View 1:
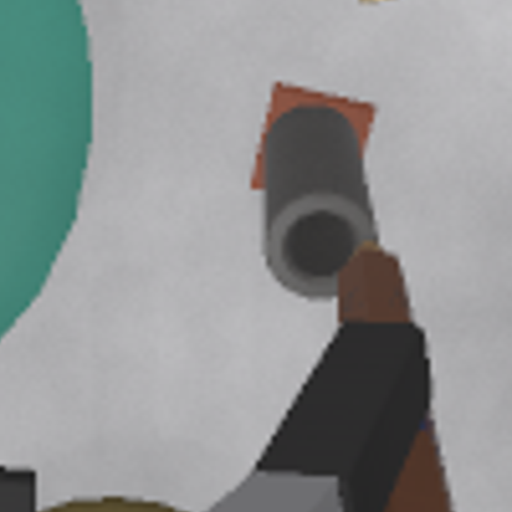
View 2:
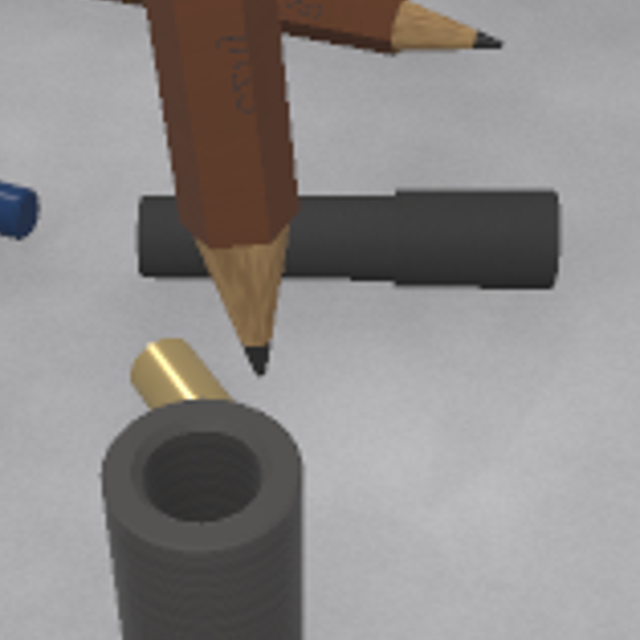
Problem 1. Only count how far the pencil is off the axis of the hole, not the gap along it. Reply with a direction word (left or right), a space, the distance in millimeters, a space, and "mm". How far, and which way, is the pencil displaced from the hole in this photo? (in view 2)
right 6 mm
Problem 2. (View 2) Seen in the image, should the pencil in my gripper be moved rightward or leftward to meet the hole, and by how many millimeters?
Leftward, 6 mm
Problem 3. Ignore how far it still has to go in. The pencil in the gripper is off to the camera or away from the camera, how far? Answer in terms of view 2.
Away from the camera, 5 mm.
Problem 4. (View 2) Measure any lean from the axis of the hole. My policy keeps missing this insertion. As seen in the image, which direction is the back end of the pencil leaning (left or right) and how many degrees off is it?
Left, 4 degrees
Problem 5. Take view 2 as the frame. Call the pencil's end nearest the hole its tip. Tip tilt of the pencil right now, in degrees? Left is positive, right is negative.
-4°
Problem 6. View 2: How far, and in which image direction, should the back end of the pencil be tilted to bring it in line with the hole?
4° to the right
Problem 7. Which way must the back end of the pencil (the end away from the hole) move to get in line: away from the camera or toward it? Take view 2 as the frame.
Toward it
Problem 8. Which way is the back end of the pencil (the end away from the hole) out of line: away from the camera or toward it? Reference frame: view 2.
Away from the camera
